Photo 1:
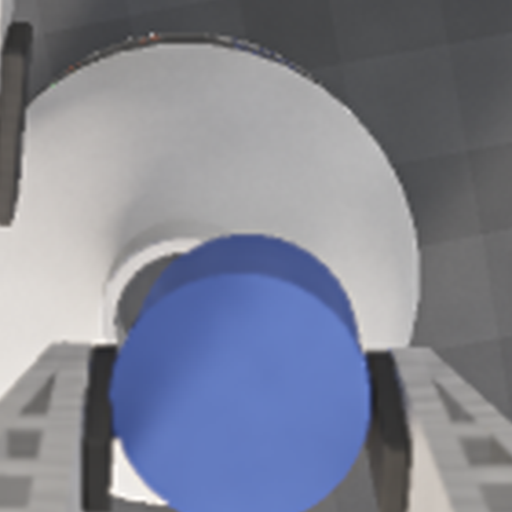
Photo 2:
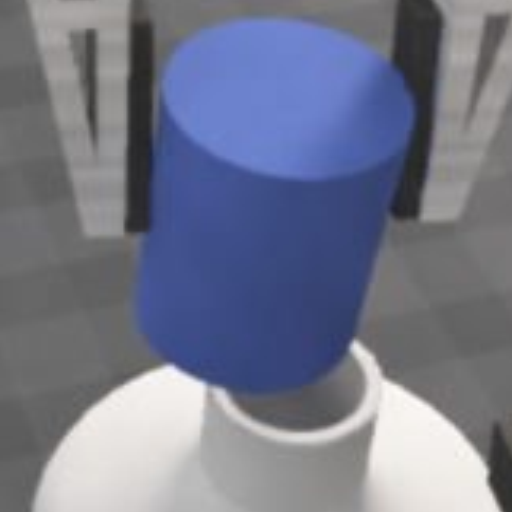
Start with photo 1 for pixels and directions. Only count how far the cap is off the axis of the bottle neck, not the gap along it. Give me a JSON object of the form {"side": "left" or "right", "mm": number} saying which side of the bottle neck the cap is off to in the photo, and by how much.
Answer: {"side": "right", "mm": 6}

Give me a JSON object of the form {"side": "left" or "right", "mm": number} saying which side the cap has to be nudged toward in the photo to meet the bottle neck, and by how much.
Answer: {"side": "left", "mm": 6}

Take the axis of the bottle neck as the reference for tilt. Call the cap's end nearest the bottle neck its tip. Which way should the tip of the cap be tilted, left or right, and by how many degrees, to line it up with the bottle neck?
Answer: Left, 4 degrees
